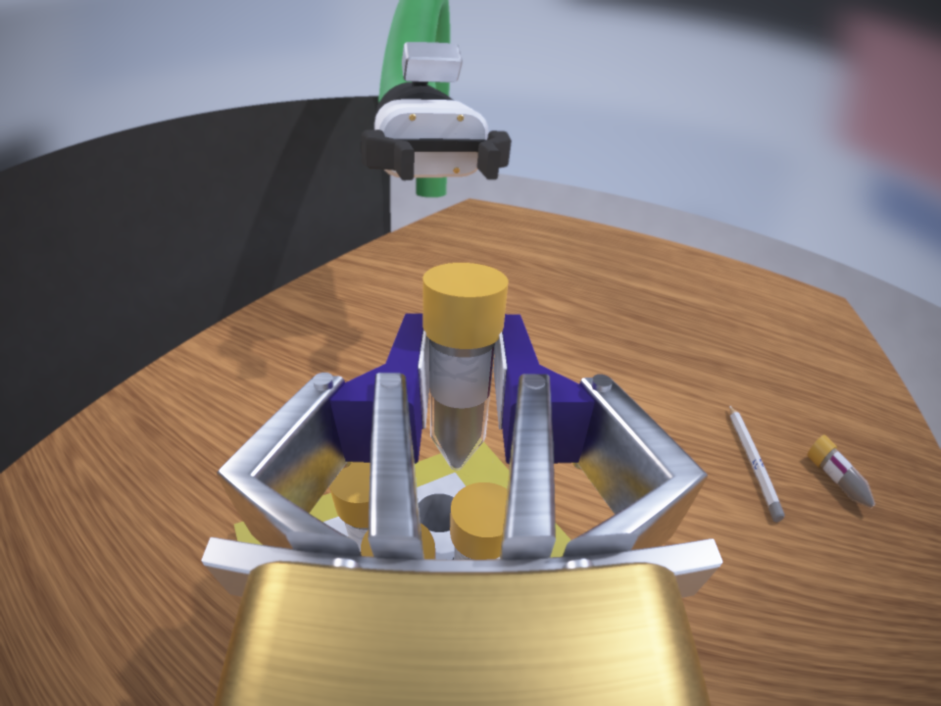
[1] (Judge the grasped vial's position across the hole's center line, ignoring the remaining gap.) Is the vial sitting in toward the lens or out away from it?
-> in
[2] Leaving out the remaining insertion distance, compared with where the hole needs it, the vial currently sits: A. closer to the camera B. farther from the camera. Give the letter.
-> A
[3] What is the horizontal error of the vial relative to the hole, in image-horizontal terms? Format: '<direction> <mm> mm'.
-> right 6.0 mm
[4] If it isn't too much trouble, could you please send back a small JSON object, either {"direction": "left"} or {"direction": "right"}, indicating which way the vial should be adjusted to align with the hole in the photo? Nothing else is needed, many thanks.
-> {"direction": "left"}
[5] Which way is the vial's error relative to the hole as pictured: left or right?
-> Right
